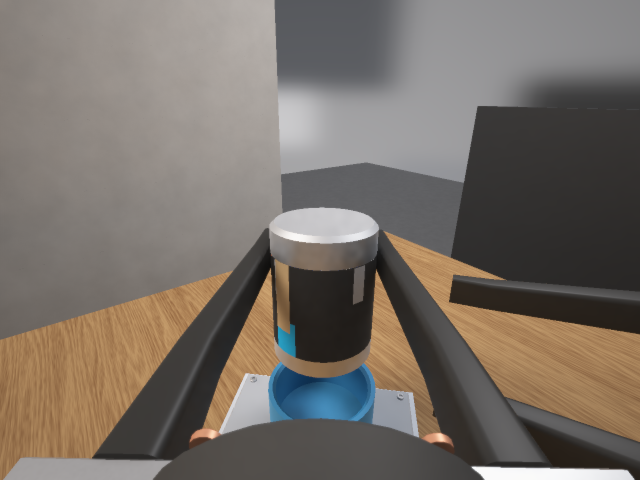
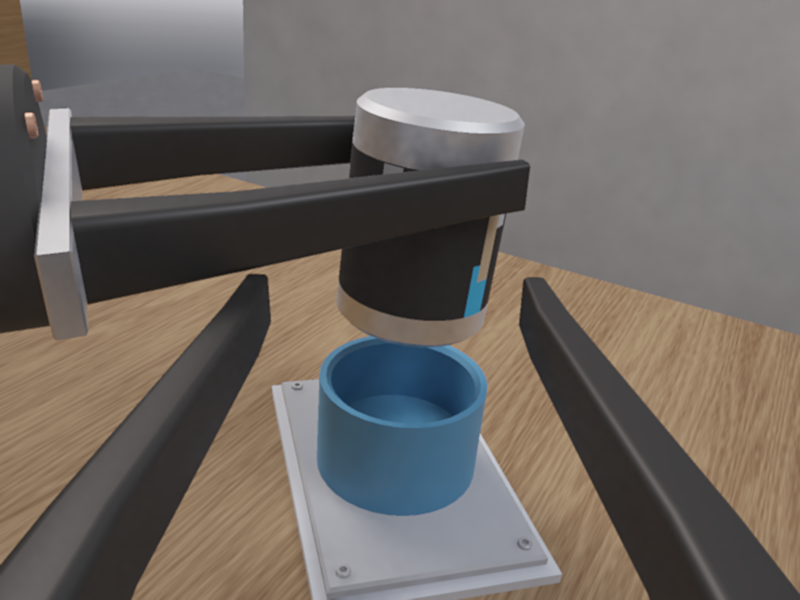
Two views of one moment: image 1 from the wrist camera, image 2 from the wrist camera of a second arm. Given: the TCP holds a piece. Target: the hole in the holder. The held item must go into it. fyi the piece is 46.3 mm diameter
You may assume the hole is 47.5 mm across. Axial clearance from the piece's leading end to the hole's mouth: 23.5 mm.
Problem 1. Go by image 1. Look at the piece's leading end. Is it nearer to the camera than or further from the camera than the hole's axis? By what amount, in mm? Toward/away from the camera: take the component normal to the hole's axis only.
nearer, 0.1 mm

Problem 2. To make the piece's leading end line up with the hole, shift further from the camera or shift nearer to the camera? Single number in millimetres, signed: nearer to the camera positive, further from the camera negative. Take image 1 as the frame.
-0.1

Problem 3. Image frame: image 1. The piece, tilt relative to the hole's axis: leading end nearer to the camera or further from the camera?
nearer

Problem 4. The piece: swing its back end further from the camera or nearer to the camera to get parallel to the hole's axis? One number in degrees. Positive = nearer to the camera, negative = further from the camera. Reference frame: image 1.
3
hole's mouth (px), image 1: (321, 382)
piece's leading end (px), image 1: (322, 346)
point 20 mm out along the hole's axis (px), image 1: (322, 352)
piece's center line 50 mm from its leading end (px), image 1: (323, 251)
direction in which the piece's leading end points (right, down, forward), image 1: [-0.01, 0.94, 0.34]
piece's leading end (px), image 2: (409, 313)
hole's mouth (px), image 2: (403, 376)
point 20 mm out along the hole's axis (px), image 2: (408, 322)
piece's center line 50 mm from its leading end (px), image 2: (433, 156)
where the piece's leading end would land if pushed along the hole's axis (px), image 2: (403, 376)
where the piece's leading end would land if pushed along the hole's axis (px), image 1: (321, 382)

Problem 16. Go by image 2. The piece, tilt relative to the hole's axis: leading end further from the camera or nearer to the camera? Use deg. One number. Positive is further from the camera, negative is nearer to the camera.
-1
